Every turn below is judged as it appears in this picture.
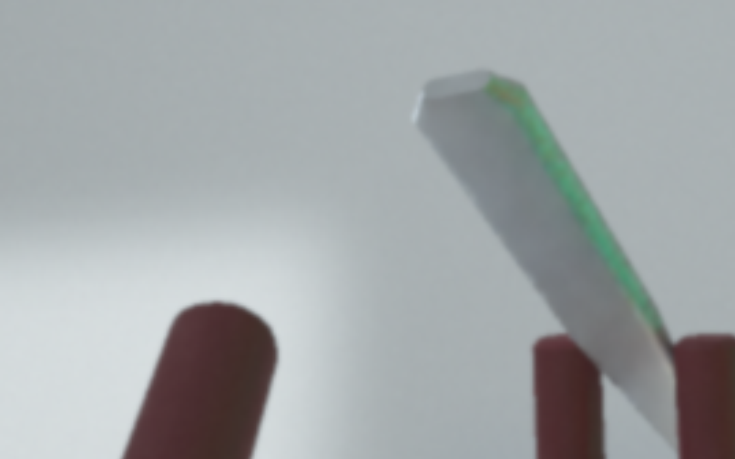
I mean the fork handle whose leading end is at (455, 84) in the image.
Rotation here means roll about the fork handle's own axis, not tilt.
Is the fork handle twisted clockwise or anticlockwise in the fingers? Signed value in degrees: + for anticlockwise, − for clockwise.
9
